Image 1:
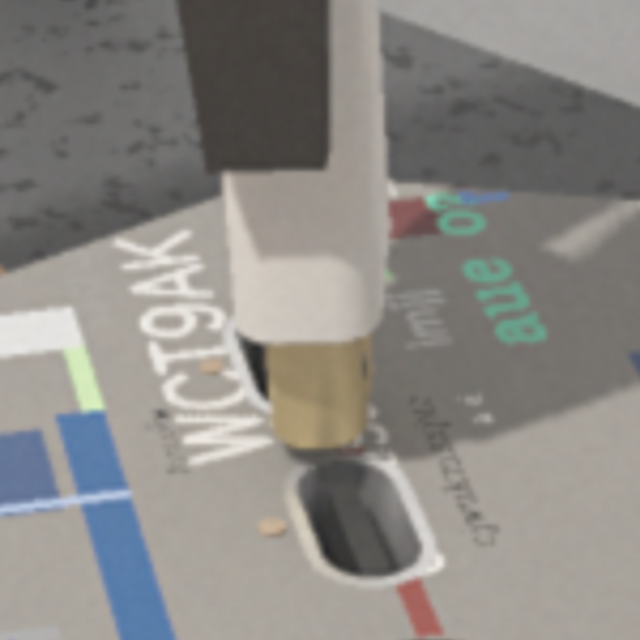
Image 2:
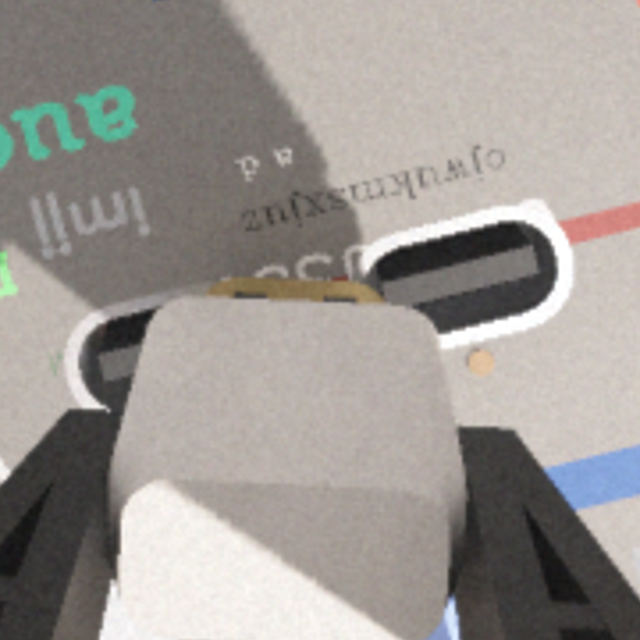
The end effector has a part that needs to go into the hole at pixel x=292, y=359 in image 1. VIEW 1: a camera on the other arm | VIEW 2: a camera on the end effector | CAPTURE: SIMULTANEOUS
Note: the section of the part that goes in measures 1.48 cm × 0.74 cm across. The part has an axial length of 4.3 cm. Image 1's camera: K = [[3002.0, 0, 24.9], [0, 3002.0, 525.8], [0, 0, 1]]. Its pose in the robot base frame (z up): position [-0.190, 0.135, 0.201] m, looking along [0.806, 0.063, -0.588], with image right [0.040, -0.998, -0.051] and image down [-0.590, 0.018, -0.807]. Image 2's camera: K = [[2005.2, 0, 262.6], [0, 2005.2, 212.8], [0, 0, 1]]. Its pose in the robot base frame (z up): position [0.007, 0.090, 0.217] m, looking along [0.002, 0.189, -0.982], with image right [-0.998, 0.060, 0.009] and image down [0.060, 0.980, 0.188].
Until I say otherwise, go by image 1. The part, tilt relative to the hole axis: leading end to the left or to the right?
Right

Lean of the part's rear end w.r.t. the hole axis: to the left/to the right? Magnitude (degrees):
Left, 4°

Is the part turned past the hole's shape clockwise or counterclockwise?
clockwise

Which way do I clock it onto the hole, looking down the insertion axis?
Counterclockwise

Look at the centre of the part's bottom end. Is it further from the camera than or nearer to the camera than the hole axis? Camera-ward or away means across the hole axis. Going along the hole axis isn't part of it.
Nearer

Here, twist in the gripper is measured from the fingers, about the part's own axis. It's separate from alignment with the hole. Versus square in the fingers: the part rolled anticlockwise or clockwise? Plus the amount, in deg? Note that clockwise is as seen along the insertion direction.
0°

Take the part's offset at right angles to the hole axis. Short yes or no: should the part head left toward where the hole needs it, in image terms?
Yes

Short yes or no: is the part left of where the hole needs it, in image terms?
No

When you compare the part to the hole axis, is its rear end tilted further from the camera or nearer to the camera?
Further

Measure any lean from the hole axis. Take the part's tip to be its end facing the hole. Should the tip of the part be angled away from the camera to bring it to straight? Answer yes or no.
yes
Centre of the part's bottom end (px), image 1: [322, 399]
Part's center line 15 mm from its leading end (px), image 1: [311, 229]
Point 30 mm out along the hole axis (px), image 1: [292, 23]
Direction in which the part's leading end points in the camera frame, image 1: [0.11, 0.83, 0.55]
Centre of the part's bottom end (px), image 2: [294, 325]
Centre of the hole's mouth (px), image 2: [175, 352]
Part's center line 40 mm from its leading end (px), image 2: [284, 544]
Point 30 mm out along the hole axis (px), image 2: [159, 477]
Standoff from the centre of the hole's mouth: 2 mm
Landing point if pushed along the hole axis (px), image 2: [293, 318]
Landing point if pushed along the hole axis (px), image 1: [322, 422]
